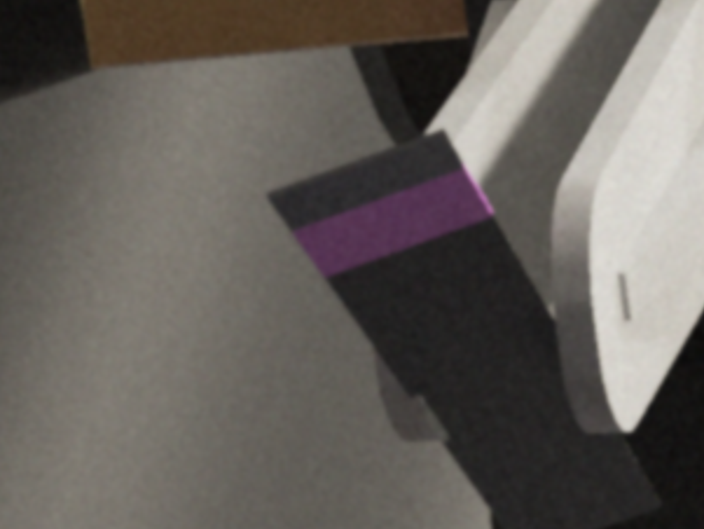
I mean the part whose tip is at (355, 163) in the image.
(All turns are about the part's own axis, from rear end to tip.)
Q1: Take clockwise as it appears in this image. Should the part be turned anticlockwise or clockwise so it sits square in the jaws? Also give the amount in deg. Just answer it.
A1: clockwise, 17.4°
